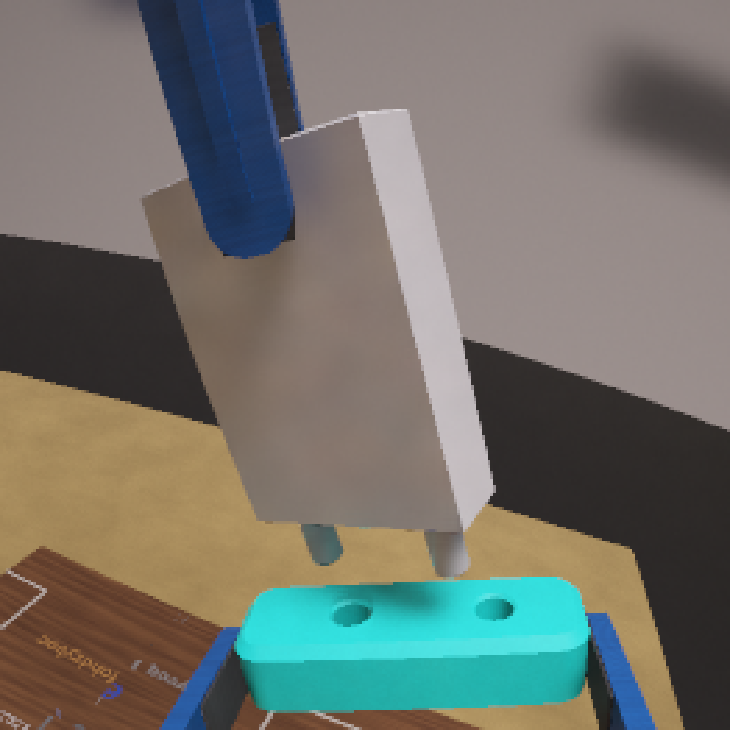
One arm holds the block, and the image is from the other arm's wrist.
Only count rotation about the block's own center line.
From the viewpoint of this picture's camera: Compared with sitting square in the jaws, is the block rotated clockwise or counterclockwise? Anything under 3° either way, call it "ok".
clockwise

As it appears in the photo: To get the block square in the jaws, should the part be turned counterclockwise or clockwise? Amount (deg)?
counterclockwise, 28°

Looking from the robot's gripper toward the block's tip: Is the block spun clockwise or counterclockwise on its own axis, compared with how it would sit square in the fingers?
clockwise
